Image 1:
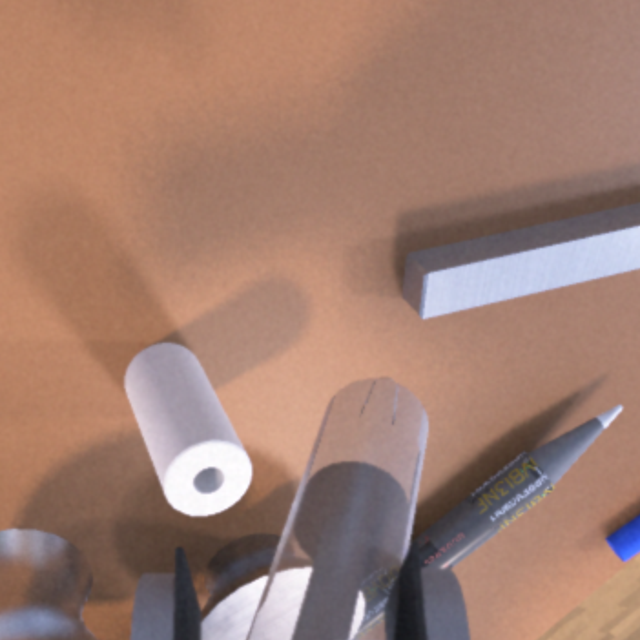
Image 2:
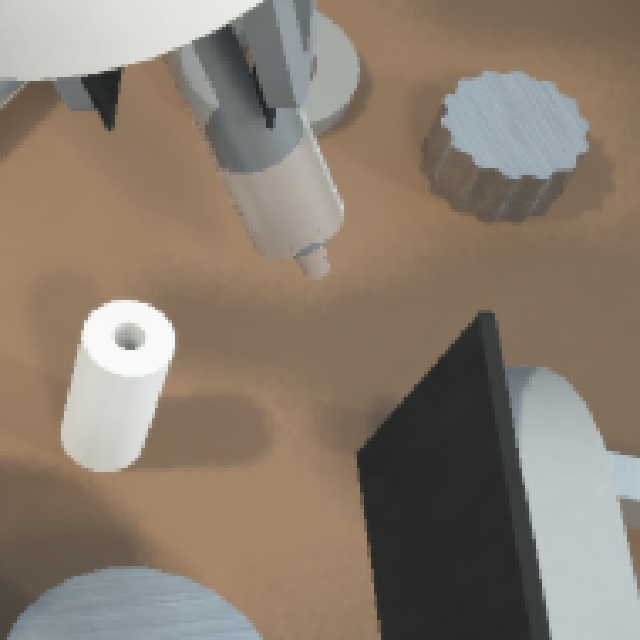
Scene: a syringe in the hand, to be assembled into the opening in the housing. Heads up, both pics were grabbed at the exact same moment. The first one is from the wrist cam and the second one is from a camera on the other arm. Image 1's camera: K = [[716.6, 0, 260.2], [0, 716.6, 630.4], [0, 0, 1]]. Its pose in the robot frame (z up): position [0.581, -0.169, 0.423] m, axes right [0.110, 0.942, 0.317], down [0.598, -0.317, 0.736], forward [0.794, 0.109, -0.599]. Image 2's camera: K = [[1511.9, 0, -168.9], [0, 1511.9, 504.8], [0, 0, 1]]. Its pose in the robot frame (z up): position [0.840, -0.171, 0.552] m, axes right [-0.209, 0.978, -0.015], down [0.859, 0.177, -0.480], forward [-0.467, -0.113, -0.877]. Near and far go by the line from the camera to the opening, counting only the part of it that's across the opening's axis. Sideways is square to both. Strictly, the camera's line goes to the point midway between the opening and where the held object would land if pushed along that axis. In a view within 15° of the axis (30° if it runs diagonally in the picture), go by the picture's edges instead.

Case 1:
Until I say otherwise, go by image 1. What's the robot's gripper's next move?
Tilt the syringe's back end 28 degrees to the right and 18 degrees further from the camera, pivoting on its tip. Move the syringe 35 mm to the left and 3 mm further from the camera. Then guide it straight in.

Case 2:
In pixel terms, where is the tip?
[384, 389]

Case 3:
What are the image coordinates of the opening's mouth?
[208, 480]

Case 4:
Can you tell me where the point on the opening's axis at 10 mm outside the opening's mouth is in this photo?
[224, 514]

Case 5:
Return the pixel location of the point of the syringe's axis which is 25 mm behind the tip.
[362, 476]

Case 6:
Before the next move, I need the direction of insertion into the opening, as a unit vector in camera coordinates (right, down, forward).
[-0.32, -0.74, 0.60]

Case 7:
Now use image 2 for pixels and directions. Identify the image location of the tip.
[317, 270]

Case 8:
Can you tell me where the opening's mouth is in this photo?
[129, 336]

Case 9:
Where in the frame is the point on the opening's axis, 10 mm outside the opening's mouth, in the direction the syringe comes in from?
[138, 304]

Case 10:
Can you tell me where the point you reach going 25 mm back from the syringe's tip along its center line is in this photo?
[273, 172]

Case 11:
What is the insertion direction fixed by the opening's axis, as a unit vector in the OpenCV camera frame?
[0.01, 0.48, 0.88]

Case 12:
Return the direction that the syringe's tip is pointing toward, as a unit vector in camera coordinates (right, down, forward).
[0.51, 0.58, 0.63]

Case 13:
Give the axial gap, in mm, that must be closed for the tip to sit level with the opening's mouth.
9 mm

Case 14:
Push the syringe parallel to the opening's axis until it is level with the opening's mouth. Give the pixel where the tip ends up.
[305, 298]

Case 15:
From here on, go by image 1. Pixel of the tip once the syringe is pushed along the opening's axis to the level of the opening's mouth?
[364, 362]

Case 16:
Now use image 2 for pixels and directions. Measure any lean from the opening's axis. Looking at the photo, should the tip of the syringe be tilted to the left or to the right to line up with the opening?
To the left.
